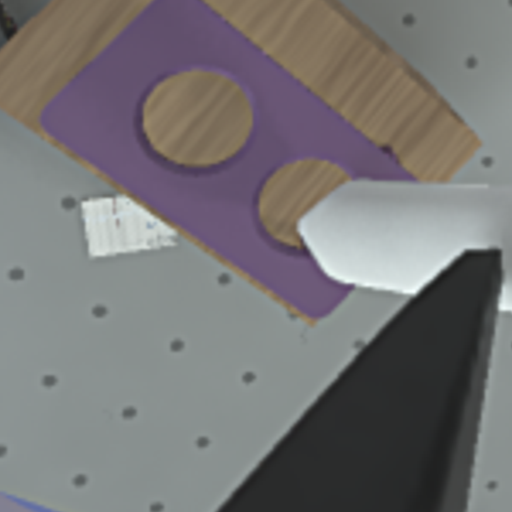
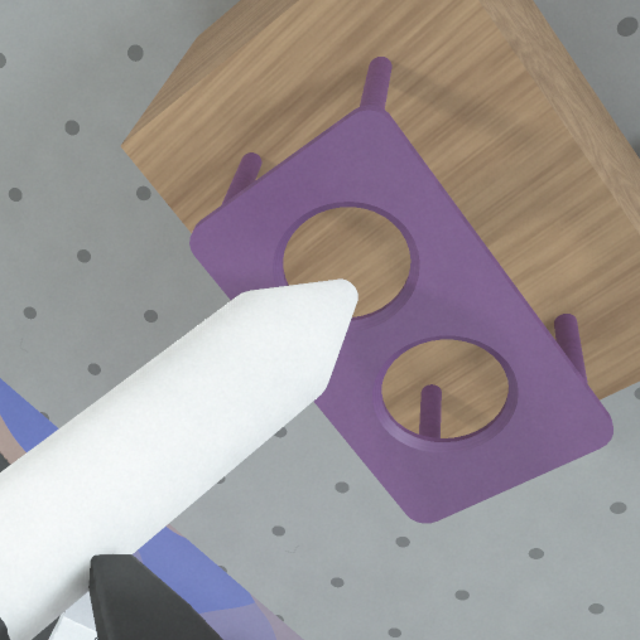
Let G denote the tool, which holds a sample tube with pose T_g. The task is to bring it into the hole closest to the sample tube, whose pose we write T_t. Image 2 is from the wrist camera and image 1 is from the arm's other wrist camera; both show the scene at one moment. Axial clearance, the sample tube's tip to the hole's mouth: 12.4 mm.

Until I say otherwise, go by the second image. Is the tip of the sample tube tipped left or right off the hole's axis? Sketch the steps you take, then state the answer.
Tip at (344, 293)
50 mm back along its center line: (176, 426)
If it were straight, that would be at (319, 426)
The difference has a component of 144.5 px left
At about 6.03 px/mm, that's 144.5 / 6.03 = 24.0 mm
Its rear end leans asin(24.0 / 50) = 29° that way, so its tip points right
Final answer: right
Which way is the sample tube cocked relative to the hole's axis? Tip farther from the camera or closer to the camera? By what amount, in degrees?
12° closer
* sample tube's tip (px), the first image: (309, 225)
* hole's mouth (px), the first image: (309, 206)
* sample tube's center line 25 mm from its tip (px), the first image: (366, 231)
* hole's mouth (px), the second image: (344, 269)
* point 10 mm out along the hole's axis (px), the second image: (340, 290)
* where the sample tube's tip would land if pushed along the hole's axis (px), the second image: (349, 266)
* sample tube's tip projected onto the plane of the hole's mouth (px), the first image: (306, 209)
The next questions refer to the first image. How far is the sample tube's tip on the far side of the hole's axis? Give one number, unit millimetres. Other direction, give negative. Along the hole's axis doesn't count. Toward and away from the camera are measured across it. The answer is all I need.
0.6
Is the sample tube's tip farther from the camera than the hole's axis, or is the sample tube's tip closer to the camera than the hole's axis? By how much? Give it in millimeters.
0.6 mm farther
